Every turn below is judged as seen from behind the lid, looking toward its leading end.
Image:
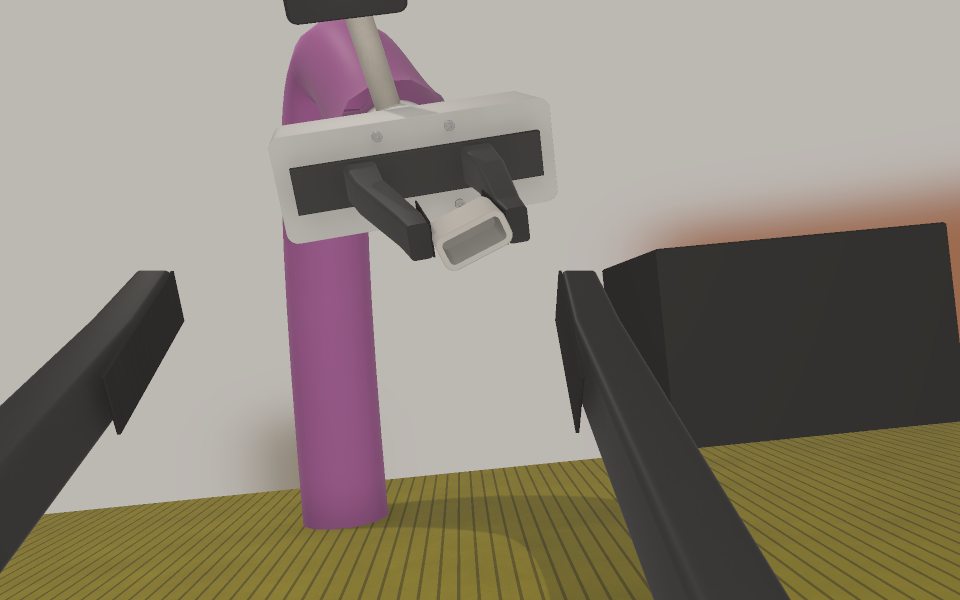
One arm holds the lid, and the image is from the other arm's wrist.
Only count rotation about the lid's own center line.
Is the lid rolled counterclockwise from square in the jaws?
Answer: No
